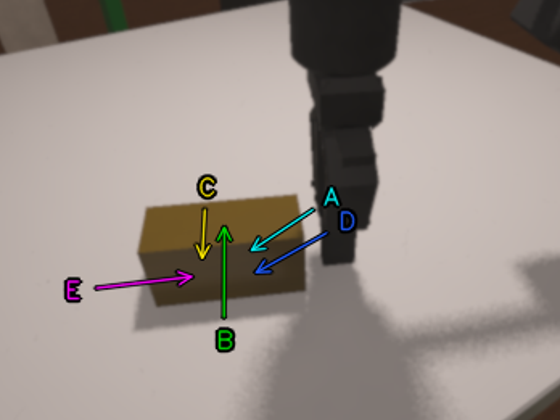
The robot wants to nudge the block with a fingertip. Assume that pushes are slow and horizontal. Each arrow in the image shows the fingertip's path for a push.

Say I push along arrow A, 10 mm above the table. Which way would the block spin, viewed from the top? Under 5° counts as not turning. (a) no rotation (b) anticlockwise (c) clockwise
c
